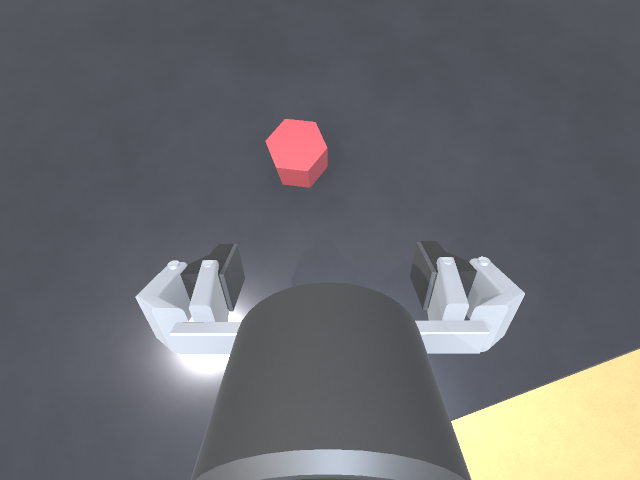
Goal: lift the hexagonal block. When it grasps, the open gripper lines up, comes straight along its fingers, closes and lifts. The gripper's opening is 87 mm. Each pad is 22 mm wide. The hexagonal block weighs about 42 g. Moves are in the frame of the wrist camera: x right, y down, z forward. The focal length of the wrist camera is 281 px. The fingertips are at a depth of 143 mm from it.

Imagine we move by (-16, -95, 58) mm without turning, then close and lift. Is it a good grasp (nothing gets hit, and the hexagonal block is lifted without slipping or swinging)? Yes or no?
No

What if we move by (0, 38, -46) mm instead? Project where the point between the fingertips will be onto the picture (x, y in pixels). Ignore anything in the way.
(329, 381)

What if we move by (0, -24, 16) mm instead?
(326, 216)
